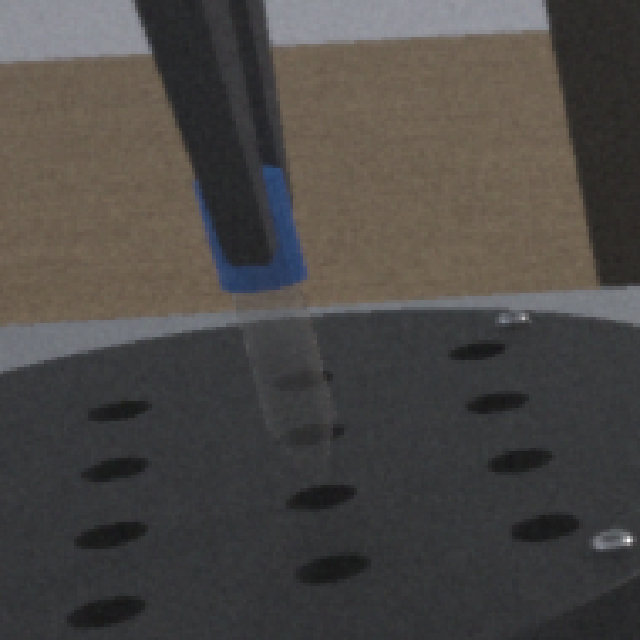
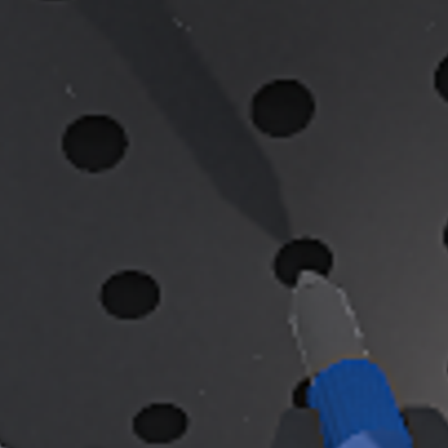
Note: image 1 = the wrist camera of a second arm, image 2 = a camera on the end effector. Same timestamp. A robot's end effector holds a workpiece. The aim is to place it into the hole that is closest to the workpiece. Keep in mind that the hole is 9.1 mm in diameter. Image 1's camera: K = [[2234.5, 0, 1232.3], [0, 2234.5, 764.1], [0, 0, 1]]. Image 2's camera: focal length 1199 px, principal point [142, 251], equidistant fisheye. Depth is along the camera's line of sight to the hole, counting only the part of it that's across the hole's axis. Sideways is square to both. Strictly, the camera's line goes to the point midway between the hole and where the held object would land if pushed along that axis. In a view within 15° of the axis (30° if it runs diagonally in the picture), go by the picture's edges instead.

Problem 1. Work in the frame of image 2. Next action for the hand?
It's lined up and straight, so push it straight in.
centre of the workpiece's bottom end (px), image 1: [315, 475]
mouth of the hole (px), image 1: [321, 497]
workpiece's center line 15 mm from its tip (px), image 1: [287, 367]
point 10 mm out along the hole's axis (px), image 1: [302, 427]
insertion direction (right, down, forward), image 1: [0.05, 0.87, 0.49]
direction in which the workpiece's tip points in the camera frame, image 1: [0.06, 0.88, 0.46]
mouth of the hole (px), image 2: [303, 263]
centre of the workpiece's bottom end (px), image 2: [306, 275]
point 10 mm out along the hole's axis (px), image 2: [314, 302]
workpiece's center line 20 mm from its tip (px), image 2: [336, 359]
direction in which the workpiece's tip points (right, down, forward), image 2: [-0.09, -0.55, 0.83]
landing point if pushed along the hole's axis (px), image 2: [303, 263]
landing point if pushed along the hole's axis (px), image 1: [321, 497]
